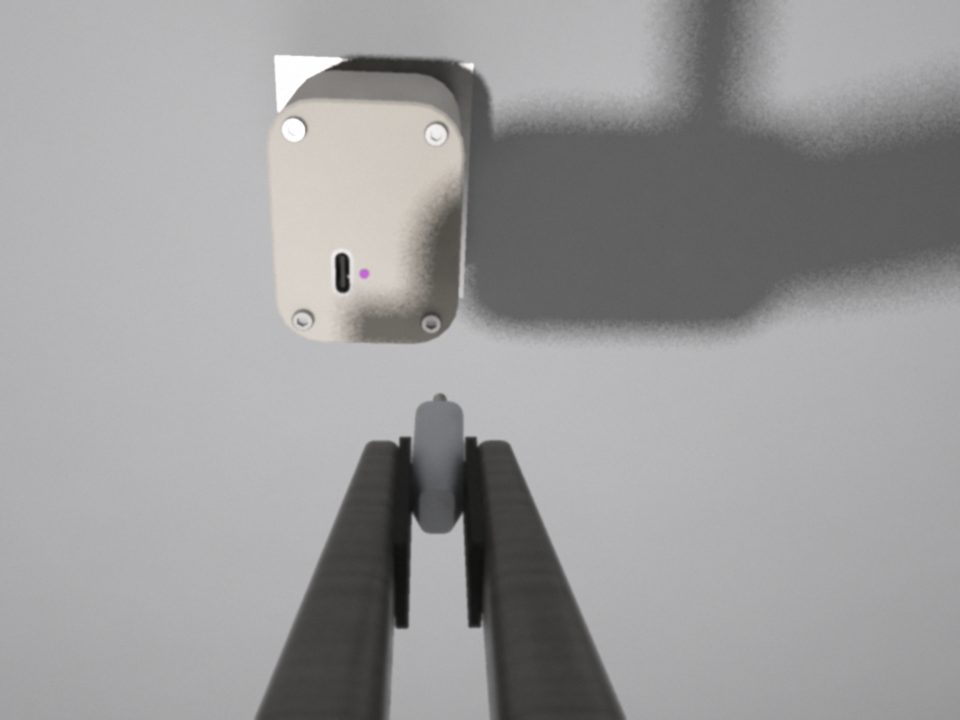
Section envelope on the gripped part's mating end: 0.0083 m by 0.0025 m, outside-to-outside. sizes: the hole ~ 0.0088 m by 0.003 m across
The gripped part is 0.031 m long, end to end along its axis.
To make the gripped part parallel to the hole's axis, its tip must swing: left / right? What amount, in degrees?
Left, 1°

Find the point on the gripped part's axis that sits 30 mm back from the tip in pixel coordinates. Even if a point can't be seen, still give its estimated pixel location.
(437, 508)

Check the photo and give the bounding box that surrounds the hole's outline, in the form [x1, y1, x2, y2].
[334, 252, 350, 293]

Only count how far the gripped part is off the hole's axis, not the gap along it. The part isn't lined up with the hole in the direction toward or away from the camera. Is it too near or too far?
Too far

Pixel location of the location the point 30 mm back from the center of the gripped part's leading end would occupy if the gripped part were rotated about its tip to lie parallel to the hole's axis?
(441, 509)

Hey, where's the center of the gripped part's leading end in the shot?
(439, 412)

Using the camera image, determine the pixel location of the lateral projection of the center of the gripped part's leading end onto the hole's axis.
(330, 323)

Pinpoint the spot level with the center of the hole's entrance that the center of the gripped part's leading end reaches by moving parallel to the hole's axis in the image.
(438, 353)

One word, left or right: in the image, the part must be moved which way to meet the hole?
left

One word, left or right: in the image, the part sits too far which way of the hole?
right

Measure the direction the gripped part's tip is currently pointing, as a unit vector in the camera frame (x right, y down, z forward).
[-0.02, -0.45, 0.89]

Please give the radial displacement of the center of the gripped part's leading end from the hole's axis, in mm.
26.3 mm
